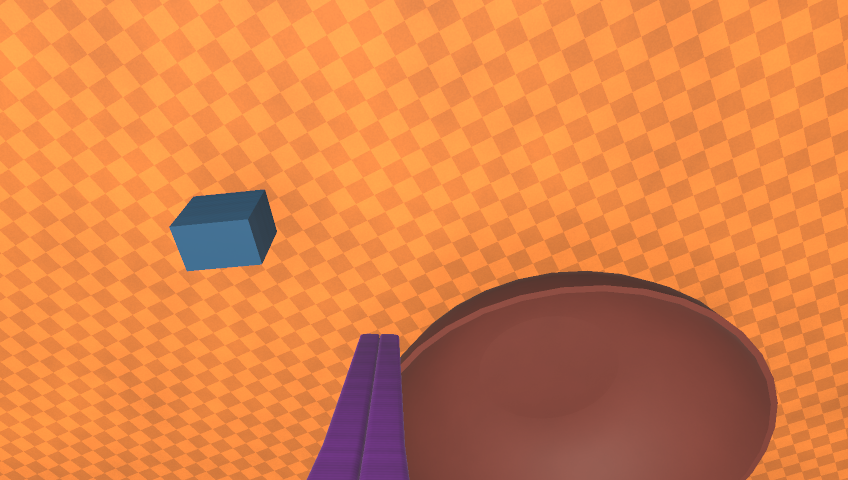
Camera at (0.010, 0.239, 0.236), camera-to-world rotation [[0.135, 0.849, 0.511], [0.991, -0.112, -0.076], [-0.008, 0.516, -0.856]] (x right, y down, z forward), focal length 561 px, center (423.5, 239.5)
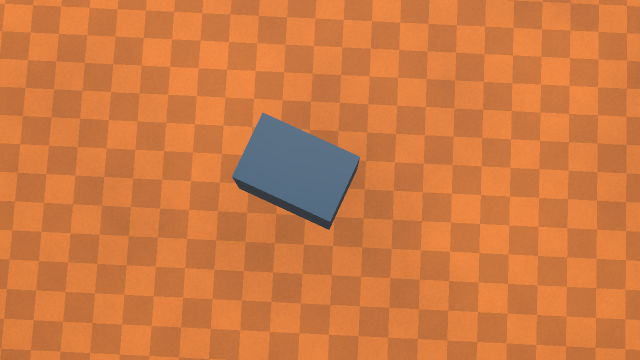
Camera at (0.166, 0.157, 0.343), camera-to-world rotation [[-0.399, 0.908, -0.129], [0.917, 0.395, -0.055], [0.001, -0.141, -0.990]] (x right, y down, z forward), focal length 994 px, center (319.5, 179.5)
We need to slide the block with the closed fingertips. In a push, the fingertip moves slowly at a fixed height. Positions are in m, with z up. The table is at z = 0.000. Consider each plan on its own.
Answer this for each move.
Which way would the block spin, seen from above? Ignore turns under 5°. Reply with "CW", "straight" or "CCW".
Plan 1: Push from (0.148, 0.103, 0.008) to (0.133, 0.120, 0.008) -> CW
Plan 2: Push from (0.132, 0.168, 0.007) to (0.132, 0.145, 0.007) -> CW
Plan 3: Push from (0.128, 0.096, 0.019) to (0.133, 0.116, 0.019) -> CCW
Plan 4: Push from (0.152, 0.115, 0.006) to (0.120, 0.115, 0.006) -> CW
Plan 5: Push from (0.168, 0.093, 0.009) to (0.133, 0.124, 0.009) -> CW
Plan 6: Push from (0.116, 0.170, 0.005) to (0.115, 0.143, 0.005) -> CCW
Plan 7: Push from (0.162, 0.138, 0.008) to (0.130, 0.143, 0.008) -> CCW
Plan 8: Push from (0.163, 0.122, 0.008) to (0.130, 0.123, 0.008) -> CW
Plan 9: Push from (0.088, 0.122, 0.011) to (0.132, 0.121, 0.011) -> CCW
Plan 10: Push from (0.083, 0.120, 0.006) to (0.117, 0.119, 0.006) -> CCW
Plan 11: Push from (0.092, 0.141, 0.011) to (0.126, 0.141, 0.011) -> CW
